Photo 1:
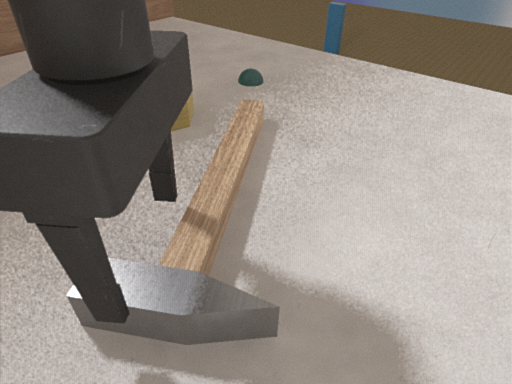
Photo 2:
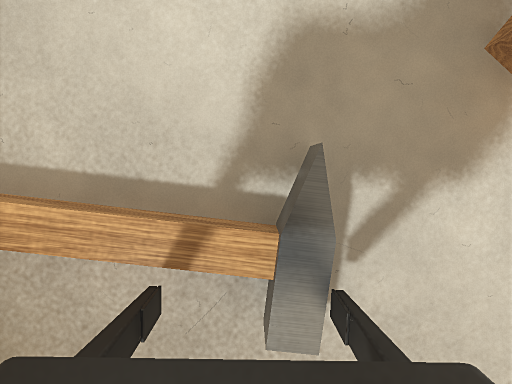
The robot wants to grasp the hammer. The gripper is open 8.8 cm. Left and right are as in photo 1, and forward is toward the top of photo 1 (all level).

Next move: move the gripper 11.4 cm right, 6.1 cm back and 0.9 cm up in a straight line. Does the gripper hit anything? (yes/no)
no
